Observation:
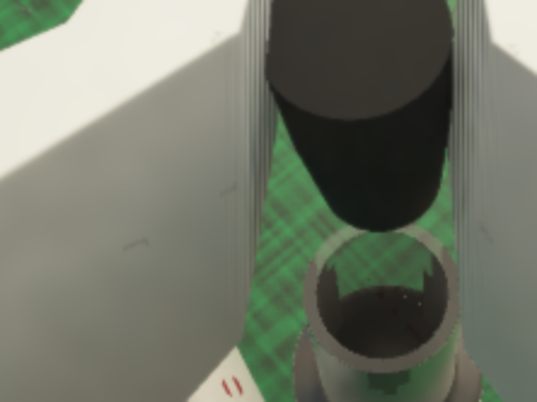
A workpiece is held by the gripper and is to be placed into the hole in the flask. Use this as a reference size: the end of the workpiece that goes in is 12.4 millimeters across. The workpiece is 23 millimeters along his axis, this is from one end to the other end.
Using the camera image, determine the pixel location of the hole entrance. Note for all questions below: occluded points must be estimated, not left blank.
(382, 292)

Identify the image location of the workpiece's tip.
(380, 174)

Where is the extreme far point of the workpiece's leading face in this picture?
(377, 120)

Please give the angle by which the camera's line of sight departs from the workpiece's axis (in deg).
25°

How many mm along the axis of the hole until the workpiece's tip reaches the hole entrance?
23.7 mm

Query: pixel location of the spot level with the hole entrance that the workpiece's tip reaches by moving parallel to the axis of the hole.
(386, 274)

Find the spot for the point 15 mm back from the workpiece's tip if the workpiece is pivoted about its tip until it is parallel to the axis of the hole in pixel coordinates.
(375, 87)

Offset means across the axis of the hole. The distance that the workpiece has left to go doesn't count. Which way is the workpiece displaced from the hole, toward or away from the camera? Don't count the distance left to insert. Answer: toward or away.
away

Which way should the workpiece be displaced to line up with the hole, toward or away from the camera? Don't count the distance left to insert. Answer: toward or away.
toward
